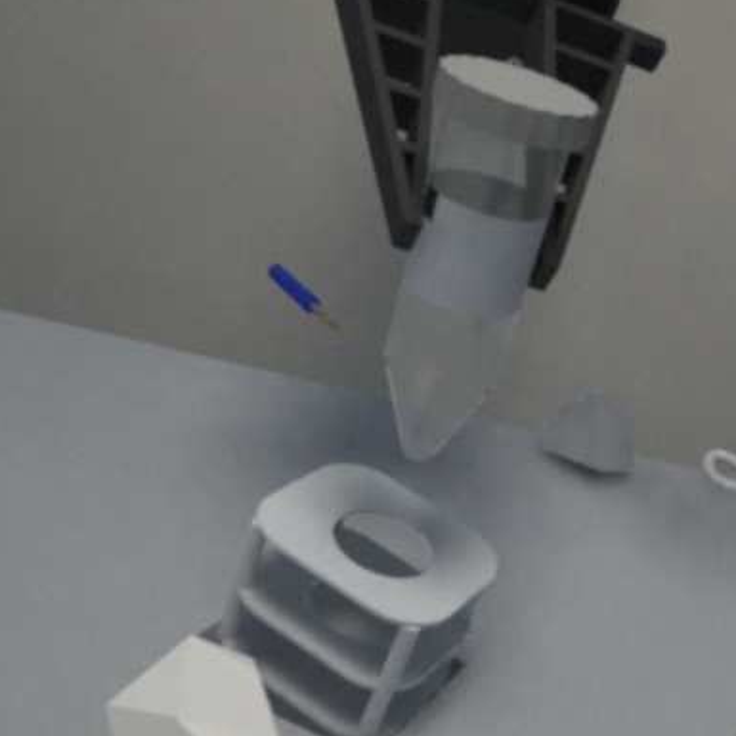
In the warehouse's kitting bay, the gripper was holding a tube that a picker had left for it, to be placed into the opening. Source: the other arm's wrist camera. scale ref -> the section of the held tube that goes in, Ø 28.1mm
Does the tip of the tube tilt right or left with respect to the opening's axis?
Right

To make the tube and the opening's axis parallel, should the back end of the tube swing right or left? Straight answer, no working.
Right

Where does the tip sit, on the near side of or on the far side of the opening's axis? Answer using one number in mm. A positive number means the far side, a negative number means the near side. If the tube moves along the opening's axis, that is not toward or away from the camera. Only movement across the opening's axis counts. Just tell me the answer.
-4.9

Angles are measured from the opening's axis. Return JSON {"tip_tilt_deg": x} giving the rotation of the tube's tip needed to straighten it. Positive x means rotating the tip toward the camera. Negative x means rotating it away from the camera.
{"tip_tilt_deg": 2}

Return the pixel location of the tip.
[416, 453]

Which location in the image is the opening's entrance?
[385, 540]

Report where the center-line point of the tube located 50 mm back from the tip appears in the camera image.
[466, 276]

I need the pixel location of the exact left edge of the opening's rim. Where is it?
[335, 521]

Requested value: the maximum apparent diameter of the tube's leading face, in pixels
27 px

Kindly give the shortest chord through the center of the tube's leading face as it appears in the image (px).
14 px

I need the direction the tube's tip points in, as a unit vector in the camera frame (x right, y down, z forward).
[-0.28, 0.81, 0.52]

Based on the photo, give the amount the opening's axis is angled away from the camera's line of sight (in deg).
55°

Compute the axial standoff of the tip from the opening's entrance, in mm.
32.0 mm

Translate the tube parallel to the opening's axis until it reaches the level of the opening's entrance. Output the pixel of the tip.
[379, 549]
